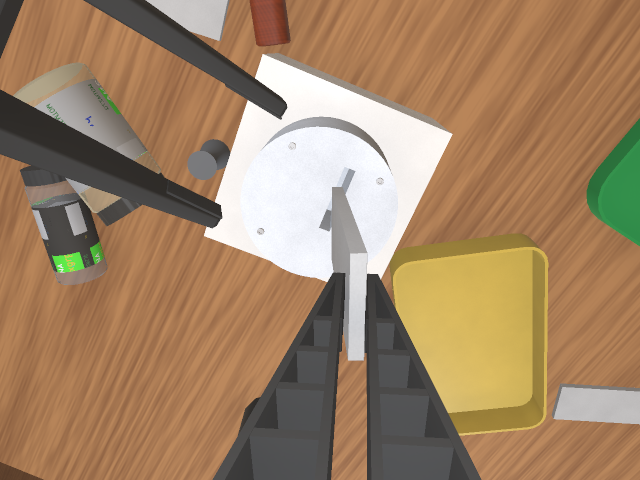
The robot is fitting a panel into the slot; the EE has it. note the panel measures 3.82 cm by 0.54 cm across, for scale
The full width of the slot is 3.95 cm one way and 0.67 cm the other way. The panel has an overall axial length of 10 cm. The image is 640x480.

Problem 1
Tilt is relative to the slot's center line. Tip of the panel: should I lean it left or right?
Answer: Right.
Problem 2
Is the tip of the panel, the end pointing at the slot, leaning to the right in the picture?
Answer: No
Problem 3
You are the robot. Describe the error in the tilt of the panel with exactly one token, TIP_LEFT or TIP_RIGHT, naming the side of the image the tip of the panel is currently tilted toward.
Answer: TIP_LEFT
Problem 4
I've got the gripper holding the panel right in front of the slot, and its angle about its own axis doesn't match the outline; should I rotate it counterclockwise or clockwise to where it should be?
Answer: Rotate it 22° clockwise.
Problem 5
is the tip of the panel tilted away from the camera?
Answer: yes
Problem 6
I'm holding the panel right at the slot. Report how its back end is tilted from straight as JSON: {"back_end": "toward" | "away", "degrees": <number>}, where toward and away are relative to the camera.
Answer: {"back_end": "toward", "degrees": 4}
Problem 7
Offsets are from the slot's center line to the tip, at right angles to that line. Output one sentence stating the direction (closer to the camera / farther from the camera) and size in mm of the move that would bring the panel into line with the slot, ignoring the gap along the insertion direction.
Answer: Move it 3 mm closer to the camera.
